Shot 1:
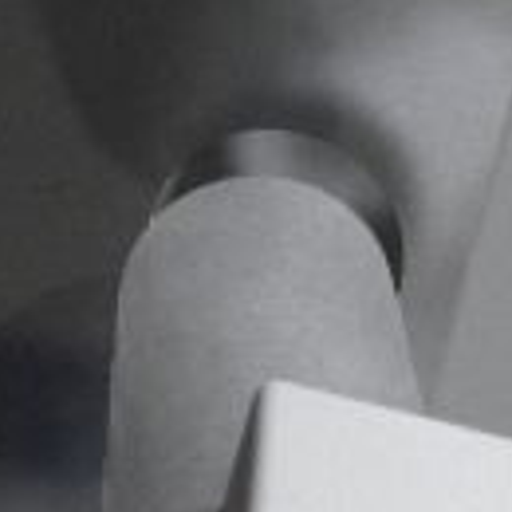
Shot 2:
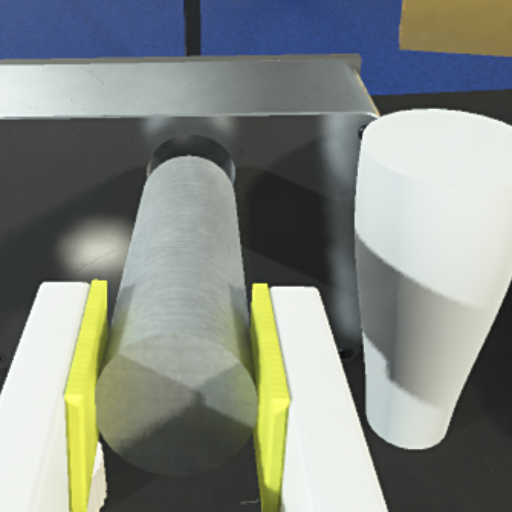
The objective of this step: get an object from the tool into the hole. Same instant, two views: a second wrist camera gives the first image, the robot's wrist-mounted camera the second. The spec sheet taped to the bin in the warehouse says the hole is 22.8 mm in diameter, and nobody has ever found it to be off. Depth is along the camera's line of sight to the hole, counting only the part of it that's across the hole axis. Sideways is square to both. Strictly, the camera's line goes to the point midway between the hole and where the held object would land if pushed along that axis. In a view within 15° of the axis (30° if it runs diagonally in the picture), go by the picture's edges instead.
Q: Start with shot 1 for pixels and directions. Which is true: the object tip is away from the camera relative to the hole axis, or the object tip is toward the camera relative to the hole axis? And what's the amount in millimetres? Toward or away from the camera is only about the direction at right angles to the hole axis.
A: toward, 0.7 mm
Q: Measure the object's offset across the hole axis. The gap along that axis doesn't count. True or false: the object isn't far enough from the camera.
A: True
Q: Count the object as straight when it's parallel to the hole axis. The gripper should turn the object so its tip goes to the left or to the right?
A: So the tip goes to the right.
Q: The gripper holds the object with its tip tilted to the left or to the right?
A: The tip is tilted to the left.
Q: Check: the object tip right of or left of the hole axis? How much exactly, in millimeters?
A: right, 0.6 mm
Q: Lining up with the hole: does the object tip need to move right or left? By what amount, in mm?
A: left, 0.6 mm
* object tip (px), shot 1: [256, 306]
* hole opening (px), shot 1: [274, 255]
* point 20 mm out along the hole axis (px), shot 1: [234, 335]
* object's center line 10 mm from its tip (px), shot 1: [260, 354]
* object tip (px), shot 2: [188, 200]
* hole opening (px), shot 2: [190, 174]
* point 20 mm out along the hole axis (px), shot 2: [190, 215]
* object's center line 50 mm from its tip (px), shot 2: [182, 297]
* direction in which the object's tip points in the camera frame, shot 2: [0.02, -0.28, 0.96]
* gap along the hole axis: 14.2 mm
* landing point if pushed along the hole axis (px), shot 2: [188, 171]
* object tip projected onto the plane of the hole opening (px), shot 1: [283, 251]
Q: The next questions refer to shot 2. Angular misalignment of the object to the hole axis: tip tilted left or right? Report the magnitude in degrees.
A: right, 1 degree
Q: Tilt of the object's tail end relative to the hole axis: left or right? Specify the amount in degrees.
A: left, 1 degree
